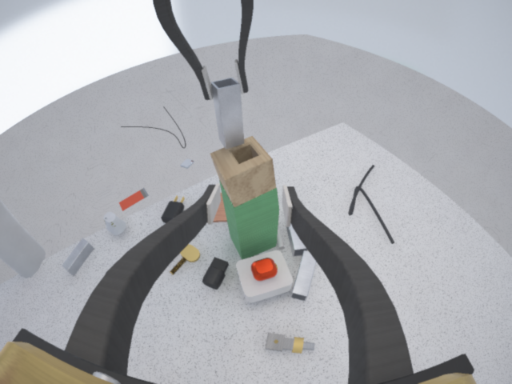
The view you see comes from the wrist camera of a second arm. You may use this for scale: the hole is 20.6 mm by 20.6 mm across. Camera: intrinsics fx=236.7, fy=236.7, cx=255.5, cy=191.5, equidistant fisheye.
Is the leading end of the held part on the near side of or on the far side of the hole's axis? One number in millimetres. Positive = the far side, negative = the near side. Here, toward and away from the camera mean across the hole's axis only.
15
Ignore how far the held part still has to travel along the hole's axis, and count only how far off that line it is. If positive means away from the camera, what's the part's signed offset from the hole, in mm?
+15 mm
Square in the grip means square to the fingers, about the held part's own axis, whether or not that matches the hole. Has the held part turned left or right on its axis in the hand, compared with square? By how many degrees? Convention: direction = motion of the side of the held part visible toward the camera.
Right, 22°
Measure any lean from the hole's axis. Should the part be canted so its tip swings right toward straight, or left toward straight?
Right
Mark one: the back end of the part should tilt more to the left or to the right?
left
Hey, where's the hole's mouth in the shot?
[244, 152]
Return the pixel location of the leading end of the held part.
[231, 141]
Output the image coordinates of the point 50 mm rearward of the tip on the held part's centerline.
[226, 94]
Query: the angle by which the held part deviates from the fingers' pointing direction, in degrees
7°
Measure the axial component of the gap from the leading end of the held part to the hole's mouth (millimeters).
6 mm
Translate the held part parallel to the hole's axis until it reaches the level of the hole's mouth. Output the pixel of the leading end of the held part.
[232, 145]
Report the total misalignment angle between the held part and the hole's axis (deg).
7°
